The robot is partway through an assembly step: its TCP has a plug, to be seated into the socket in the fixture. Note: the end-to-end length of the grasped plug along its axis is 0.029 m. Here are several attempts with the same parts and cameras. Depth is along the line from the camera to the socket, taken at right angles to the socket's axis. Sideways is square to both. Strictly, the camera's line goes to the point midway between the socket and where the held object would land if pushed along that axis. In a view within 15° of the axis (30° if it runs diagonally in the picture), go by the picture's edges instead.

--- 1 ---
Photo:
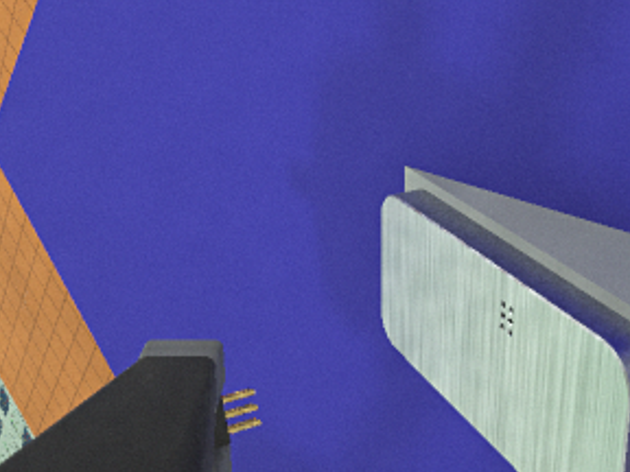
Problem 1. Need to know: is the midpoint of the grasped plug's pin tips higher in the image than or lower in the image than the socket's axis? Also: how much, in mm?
lower, 2.1 mm

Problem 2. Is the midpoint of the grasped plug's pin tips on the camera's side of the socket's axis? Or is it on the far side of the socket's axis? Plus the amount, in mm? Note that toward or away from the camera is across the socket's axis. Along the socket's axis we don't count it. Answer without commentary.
camera's side, 1.5 mm
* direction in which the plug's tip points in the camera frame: [0.88, -0.15, 0.44]

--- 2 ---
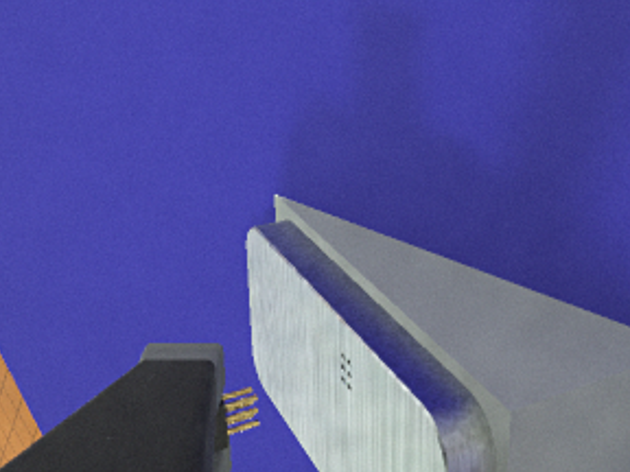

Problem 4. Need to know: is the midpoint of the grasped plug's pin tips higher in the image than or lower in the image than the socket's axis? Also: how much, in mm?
lower, 1.2 mm

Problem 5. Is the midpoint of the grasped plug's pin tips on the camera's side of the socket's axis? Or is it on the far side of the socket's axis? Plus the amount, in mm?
camera's side, 1.6 mm
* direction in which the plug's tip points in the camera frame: [0.88, -0.15, 0.44]

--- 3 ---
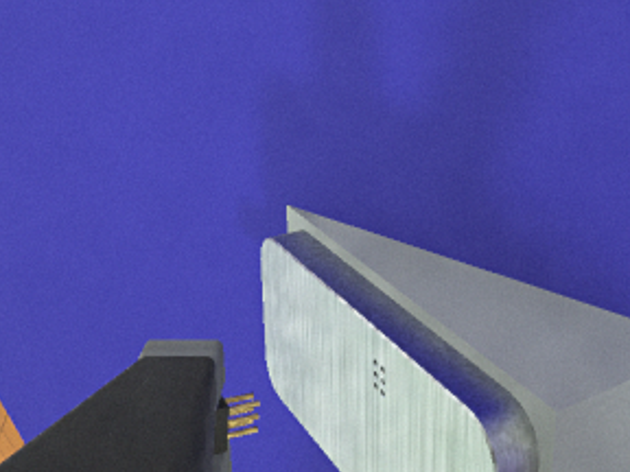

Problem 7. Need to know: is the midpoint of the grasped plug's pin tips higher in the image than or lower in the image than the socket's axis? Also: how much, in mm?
higher, 1.6 mm

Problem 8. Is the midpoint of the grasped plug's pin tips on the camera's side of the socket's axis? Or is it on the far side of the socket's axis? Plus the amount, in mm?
camera's side, 1.1 mm
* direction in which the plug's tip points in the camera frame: [0.86, -0.05, 0.50]

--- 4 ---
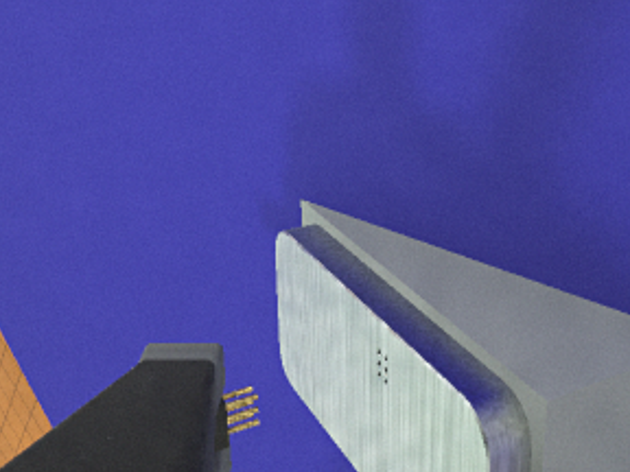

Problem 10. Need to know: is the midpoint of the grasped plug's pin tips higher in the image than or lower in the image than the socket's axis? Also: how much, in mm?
higher, 0.4 mm

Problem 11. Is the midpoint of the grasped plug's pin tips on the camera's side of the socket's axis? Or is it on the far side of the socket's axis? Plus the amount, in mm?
camera's side, 7.1 mm
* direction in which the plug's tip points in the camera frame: [0.87, -0.16, 0.46]

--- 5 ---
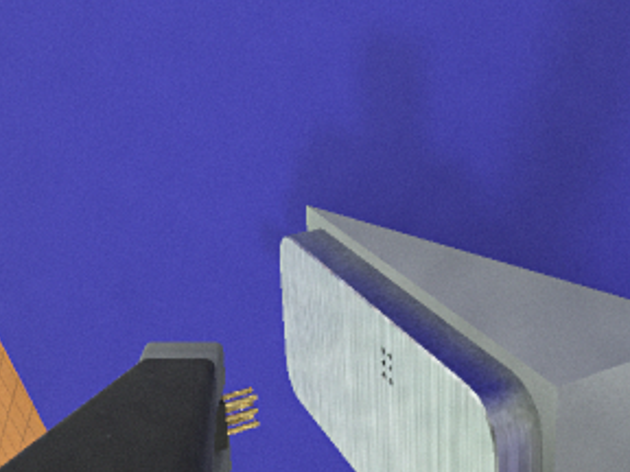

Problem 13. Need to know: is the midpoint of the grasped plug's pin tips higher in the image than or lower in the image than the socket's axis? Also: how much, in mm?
lower, 0.1 mm

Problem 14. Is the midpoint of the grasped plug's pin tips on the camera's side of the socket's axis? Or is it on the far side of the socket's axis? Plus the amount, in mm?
0.0 mm
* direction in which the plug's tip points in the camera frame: [0.88, -0.14, 0.45]

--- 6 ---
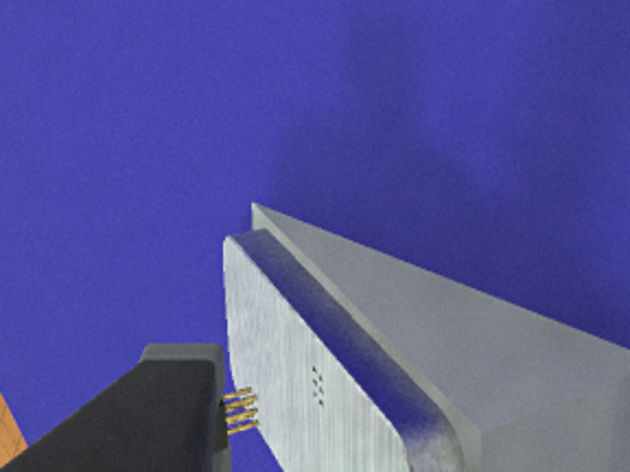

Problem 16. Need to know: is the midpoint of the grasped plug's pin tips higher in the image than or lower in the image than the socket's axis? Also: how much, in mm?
0.0 mm

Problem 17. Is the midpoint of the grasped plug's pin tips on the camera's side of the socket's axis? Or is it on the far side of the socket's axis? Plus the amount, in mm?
0.0 mm
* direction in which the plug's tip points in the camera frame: [0.88, -0.15, 0.44]

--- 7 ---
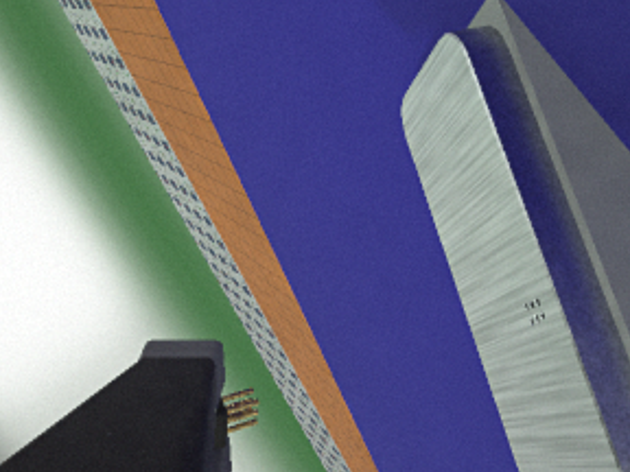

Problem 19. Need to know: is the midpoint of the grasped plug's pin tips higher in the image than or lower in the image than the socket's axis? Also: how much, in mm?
lower, 1.1 mm

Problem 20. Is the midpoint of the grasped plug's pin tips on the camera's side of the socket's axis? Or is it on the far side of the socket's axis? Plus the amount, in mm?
far side, 11.9 mm
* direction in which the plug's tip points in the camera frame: [0.88, -0.15, 0.44]

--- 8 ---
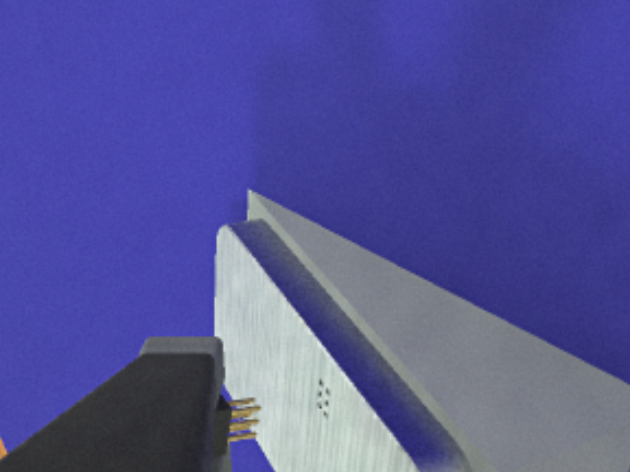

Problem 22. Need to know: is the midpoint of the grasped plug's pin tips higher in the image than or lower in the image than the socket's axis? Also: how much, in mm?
higher, 0.5 mm

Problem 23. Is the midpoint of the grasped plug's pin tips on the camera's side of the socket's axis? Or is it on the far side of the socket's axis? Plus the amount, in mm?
far side, 1.7 mm
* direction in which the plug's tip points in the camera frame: [0.83, 0.03, 0.55]
